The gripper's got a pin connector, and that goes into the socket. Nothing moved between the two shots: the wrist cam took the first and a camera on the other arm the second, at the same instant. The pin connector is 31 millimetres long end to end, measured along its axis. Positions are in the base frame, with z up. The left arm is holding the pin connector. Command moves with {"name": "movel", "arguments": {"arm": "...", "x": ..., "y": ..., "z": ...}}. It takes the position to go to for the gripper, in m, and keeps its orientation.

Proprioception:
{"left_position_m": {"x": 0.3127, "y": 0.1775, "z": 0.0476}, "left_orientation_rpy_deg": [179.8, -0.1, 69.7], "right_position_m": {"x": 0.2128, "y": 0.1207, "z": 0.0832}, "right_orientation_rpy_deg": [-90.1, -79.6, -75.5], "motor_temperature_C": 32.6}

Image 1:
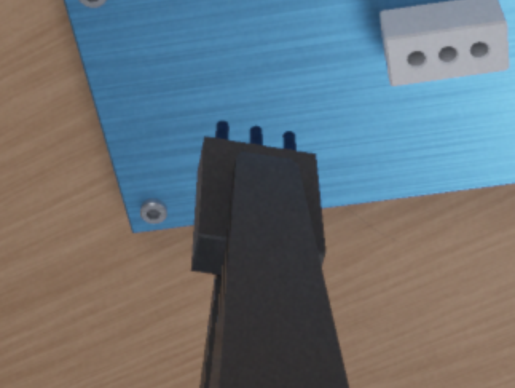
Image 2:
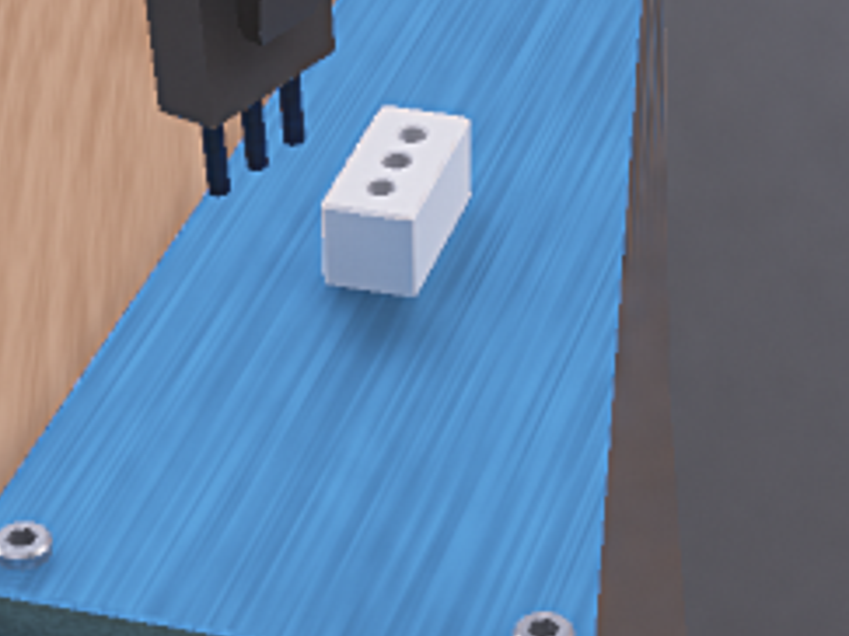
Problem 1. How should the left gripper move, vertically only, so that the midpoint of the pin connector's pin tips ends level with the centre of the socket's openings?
{"name": "movel", "arguments": {"arm": "left", "x": 0.3127, "y": 0.1775, "z": 0.0301}}

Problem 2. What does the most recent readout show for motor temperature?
32.6 C
